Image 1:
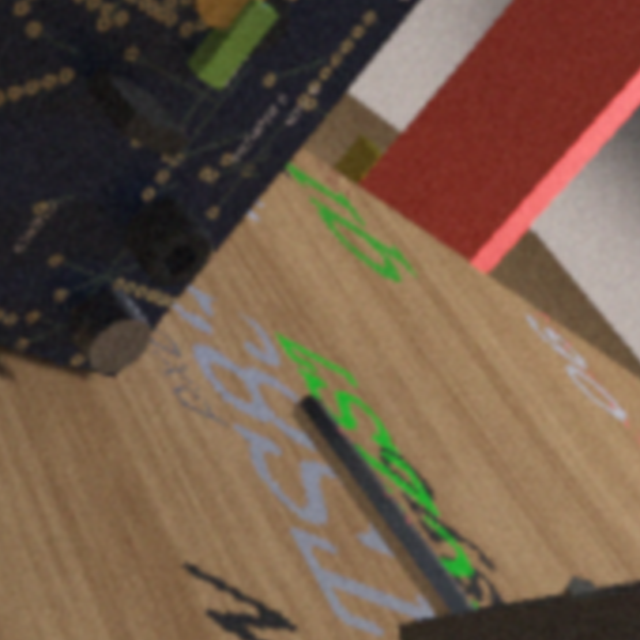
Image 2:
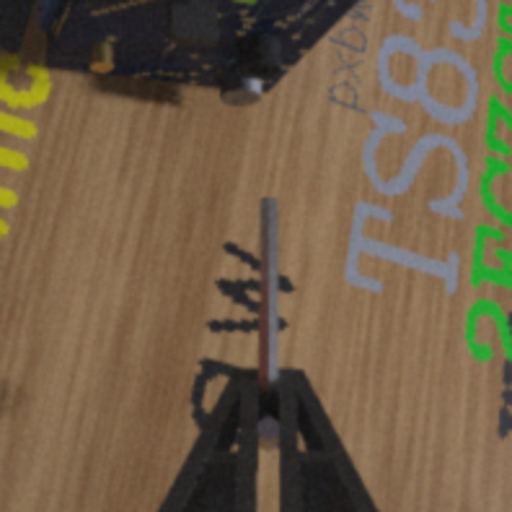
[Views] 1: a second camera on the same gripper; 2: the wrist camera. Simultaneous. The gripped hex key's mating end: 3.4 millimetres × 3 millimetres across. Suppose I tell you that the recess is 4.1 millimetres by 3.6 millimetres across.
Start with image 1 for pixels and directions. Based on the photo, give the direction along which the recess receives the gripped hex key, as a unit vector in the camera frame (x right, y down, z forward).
[-0.56, -0.74, 0.36]
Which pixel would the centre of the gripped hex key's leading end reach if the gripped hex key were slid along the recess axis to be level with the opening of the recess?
[187, 253]
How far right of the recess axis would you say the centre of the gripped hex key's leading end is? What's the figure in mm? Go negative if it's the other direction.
0.9
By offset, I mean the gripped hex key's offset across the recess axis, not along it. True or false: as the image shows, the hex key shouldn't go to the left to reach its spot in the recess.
False
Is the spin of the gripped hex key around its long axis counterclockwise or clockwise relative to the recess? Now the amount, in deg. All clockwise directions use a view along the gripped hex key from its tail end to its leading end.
Hard to tell from this view: probably between 2° counterclockwise and 41° counterclockwise. I'd look again from closer, or from another side.
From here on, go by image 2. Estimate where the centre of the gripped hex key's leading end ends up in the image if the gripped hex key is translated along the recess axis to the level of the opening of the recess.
[261, 69]
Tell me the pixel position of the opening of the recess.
[259, 71]
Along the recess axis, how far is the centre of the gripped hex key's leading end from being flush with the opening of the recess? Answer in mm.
23.0 mm
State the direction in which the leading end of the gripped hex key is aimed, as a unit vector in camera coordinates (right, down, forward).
[0.00, -0.94, 0.34]
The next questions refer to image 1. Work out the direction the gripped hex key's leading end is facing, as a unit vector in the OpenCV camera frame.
[-0.53, -0.73, 0.42]
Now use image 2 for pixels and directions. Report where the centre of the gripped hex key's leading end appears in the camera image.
[269, 199]
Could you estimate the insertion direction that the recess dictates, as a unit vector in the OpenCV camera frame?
[-0.05, -0.95, 0.31]
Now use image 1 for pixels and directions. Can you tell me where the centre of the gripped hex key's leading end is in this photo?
[304, 405]
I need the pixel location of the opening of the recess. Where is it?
[181, 259]
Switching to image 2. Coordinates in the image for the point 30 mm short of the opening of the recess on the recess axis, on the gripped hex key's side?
[268, 243]
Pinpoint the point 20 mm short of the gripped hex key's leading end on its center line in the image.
[268, 322]
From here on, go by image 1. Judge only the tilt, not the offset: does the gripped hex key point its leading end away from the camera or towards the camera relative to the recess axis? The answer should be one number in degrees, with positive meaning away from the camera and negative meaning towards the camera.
4
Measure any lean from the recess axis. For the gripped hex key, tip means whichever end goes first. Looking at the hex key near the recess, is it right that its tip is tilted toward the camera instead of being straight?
No
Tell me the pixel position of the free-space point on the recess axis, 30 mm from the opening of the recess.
[336, 460]
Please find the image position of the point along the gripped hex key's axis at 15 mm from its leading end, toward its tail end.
[382, 511]
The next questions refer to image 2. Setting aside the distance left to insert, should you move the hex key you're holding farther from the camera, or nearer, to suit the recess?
Farther
